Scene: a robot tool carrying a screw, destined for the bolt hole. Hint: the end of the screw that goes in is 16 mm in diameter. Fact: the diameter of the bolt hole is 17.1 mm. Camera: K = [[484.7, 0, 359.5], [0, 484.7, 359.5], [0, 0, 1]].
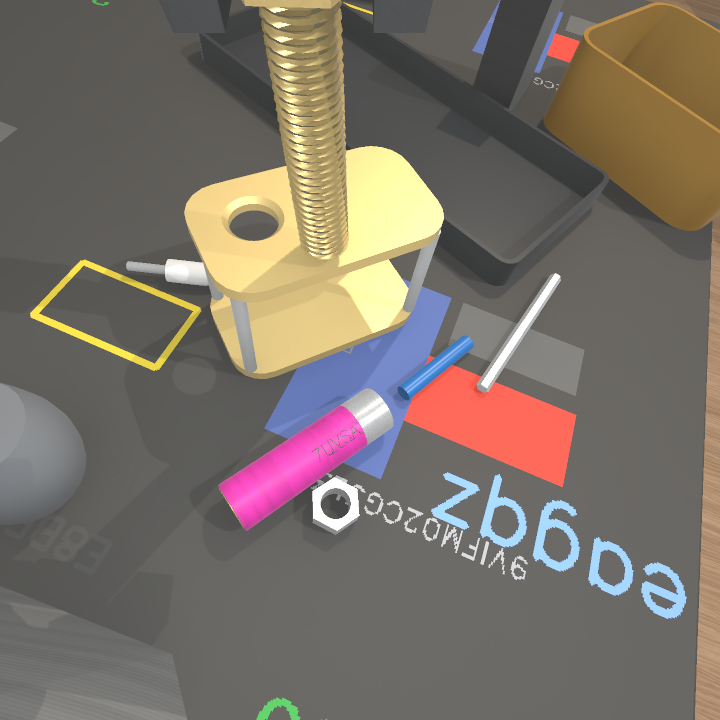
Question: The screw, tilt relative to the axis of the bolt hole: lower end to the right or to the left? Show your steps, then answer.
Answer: Lower end at (324, 241)
50 mm back along its center line: (309, 101)
If it were straight, that would be at (334, 91)
The difference has a component of 24.9 px to the left
At about 4.36 px/mm, that's 24.9 / 4.36 = 5.7 mm
Its tail end leans asin(5.7 / 50) = 7° that way, so its lower end points to the right
Answer: Right
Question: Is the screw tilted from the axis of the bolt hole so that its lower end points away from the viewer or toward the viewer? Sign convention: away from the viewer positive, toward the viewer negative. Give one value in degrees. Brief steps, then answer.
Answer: Lower end at (324, 241)
50 mm back along its center line: (309, 101)
If it were straight, that would be at (334, 91)
The difference has a component of 8.6 px toward the viewer
At about 2.69 px/mm, that's 8.6 / 2.69 = 3.2 mm
Its tail end leans asin(3.2 / 50) = 4° that way, so its lower end points away from the viewer
Answer: 4
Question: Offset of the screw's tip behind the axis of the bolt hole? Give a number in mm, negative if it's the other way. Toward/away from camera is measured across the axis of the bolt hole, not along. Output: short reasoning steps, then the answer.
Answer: Lower end at (324, 241), bolt hole at (253, 217)
Gap along the axis ≈ 4.5 mm
Pushed straight in, it lands at (323, 251)
Its miss has a component of 33.1 px toward the viewer
Scale that way ≈ 2.26 px/mm
Offset = 33.1 / 2.26 = 14.6 mm
Answer: -14.6
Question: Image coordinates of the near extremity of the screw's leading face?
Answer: (325, 260)
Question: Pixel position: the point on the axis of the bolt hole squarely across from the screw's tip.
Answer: (252, 207)
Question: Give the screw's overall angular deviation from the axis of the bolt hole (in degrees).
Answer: 8°
